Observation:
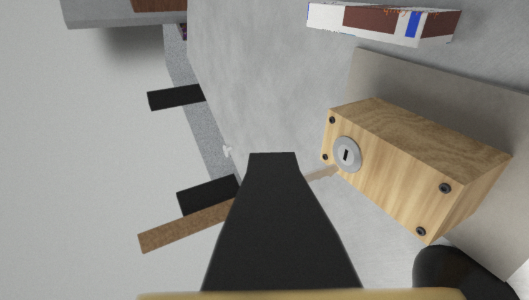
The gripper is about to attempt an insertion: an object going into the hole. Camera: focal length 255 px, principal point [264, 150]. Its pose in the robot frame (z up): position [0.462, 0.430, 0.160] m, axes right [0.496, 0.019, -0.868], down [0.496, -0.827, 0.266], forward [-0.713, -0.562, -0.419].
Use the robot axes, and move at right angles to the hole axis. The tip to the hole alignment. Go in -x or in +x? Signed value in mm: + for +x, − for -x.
-2.4
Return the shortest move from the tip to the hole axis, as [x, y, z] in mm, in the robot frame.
[-2.4, 6.1, 0.0]
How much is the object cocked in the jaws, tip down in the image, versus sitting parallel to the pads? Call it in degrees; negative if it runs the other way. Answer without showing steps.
3
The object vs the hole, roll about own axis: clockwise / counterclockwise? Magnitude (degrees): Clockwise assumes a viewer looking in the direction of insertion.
Hard to tell from this view: somewhere between 4° counterclockwise and 33° counterclockwise. A closer look or another angle would help.
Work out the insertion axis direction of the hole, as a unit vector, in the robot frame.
[0.00, 0.00, -1.00]
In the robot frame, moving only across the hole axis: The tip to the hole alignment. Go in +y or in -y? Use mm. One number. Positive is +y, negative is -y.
6.1
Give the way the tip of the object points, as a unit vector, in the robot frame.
[-0.05, -0.10, -0.99]
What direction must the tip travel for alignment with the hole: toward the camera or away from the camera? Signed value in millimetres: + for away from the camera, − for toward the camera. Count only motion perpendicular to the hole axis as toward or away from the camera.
-2.9
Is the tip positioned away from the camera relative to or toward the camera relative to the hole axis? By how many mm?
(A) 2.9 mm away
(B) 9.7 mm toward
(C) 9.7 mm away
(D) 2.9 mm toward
A
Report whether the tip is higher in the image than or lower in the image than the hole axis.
Lower
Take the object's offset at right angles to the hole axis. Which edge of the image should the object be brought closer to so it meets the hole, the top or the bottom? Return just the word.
top
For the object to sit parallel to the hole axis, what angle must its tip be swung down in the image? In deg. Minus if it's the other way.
-2
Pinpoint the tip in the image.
[337, 168]
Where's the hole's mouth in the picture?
[345, 155]
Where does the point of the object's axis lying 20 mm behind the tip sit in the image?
[313, 176]
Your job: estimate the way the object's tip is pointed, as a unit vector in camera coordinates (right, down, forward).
[0.84, -0.21, 0.51]
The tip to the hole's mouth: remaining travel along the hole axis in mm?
7.7 mm
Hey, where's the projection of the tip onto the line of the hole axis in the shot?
[336, 158]
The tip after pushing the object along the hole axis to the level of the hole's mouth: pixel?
[346, 164]
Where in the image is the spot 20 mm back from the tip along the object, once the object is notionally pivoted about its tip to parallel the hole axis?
[311, 178]
